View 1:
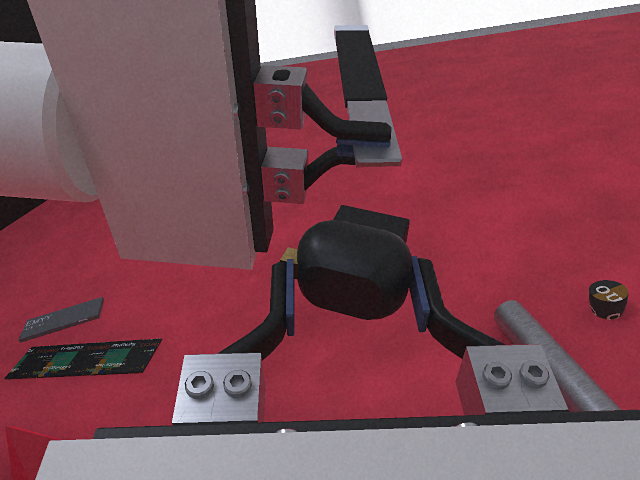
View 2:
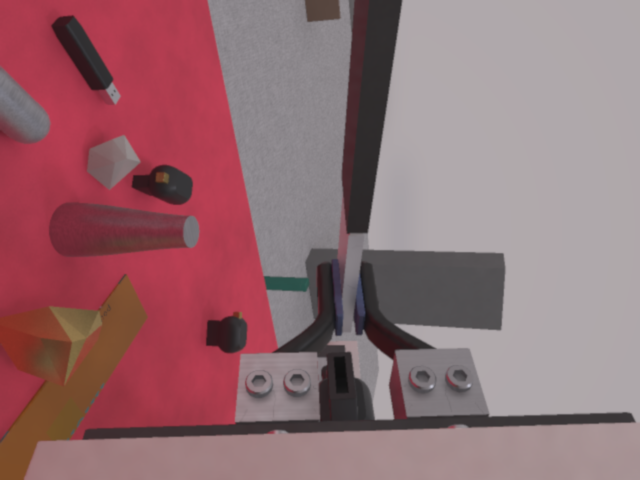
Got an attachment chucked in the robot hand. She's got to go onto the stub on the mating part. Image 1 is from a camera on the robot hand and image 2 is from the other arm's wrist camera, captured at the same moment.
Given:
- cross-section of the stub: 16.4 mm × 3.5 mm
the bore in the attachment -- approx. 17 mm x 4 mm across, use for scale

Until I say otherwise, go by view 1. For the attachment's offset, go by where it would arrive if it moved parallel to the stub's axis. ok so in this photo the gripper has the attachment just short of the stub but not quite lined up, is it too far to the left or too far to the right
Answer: too far to the left
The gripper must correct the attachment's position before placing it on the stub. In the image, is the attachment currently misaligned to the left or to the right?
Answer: To the left
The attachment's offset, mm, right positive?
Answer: -5.4 mm
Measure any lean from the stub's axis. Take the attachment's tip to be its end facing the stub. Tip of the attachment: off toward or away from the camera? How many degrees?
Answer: Away, 9°
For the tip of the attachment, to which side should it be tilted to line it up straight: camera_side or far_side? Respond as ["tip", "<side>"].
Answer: ["tip", "camera_side"]
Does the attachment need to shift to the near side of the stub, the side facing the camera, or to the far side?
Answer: far
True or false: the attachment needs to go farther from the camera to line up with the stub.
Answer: True
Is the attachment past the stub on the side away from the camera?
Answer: No
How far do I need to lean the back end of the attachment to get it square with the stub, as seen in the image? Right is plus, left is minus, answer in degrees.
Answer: 20°
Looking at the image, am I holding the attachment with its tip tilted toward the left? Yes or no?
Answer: No
